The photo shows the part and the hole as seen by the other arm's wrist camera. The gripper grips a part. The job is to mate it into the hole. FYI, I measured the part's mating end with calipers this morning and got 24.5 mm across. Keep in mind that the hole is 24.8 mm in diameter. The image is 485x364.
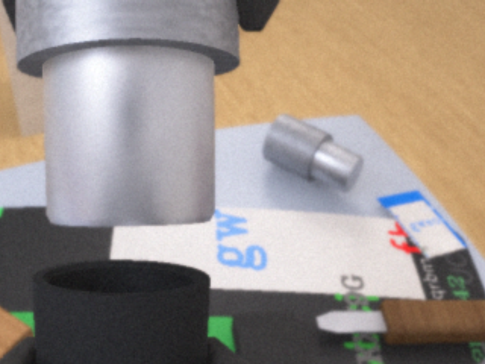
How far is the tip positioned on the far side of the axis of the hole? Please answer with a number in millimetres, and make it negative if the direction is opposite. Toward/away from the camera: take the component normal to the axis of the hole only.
-11
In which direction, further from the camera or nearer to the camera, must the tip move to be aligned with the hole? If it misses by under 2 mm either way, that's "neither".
further
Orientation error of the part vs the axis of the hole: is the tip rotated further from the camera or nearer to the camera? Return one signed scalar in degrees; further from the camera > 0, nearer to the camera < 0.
-1
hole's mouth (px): (121, 274)
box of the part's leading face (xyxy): [51, 214, 210, 226]
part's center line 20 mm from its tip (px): (128, 84)
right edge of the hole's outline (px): (193, 275)
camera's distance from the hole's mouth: 9.4 cm
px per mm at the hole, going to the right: 5.9
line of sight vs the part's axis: 86°
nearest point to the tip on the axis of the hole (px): (121, 212)
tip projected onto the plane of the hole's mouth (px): (130, 289)
